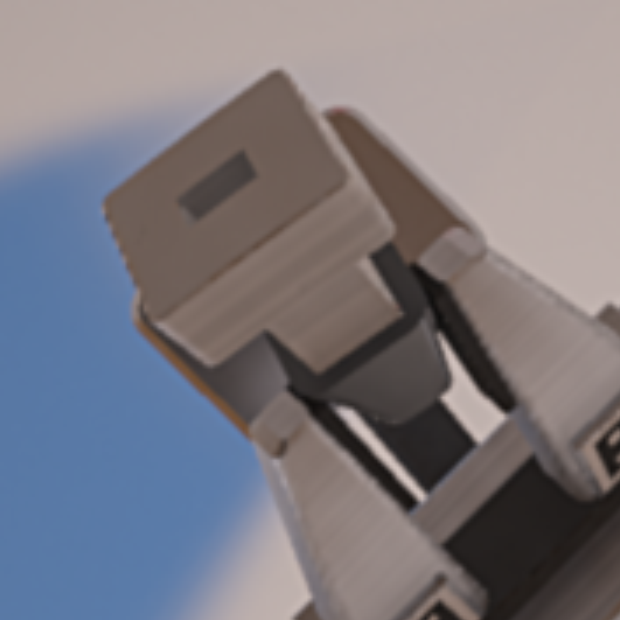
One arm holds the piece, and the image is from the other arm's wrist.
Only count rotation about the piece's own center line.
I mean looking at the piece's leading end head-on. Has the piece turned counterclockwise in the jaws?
No
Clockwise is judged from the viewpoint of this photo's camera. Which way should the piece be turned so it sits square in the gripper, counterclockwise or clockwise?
Counterclockwise
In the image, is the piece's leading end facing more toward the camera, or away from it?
Toward
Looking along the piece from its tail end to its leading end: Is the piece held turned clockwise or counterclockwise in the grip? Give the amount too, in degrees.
Counterclockwise, 15 deg
